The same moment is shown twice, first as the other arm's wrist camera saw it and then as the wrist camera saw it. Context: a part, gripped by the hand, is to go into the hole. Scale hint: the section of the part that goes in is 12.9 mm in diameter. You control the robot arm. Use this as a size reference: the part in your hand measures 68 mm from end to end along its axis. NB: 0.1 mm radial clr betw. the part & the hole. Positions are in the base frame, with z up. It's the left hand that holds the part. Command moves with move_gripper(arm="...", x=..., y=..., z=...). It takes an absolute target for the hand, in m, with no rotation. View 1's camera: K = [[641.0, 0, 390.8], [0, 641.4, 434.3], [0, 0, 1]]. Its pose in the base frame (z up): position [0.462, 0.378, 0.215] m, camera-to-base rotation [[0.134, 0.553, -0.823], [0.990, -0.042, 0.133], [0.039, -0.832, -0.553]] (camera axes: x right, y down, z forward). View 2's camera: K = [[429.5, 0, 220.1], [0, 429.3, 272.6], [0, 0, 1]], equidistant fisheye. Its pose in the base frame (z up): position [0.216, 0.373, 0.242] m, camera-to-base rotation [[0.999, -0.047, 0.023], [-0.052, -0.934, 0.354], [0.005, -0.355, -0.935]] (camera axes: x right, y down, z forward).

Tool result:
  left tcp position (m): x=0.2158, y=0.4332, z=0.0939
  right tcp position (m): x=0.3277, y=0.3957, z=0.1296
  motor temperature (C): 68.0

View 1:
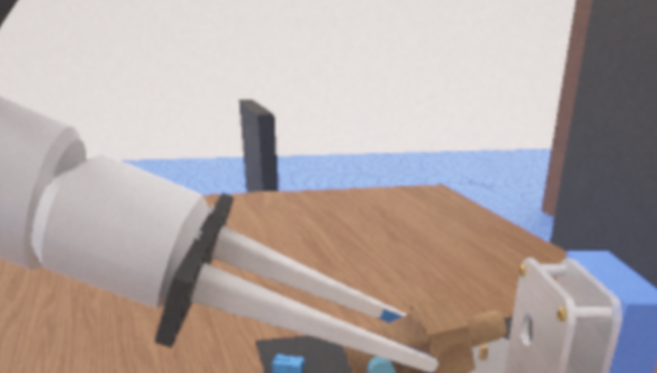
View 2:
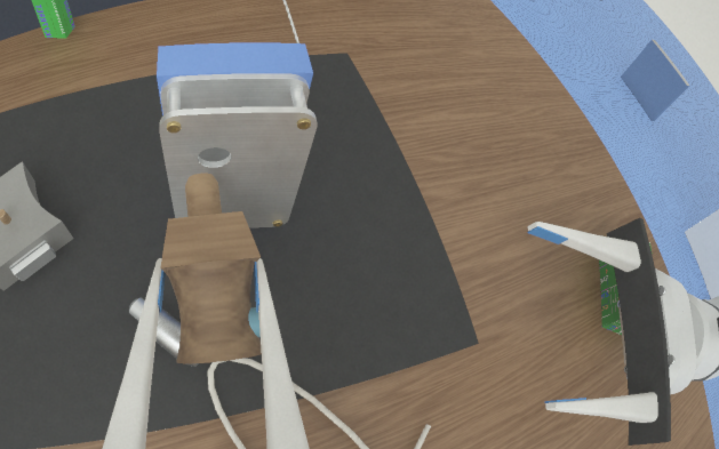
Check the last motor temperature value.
68.0 C

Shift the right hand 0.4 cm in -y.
move_gripper(arm="right", x=0.3277, y=0.3917, z=0.1296)
